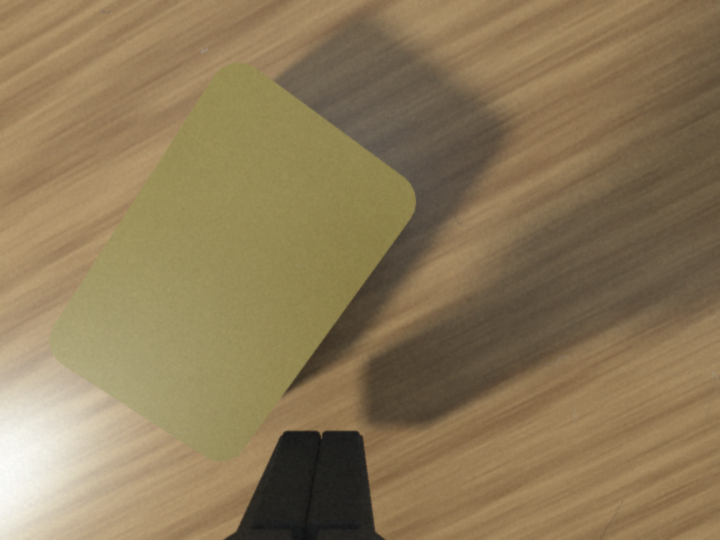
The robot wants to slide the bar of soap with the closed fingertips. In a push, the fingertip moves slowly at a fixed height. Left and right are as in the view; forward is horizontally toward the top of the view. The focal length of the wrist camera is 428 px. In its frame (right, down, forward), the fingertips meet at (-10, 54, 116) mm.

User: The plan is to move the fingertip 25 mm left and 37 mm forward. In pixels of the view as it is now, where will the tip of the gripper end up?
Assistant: (222, 335)

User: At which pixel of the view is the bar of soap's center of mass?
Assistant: (243, 267)

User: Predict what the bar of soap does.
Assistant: It slides, and turns clockwise by about 30° (seen from above).

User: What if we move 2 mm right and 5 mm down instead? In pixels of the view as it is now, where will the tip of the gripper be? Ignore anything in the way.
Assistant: (331, 459)

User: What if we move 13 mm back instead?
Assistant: (323, 515)
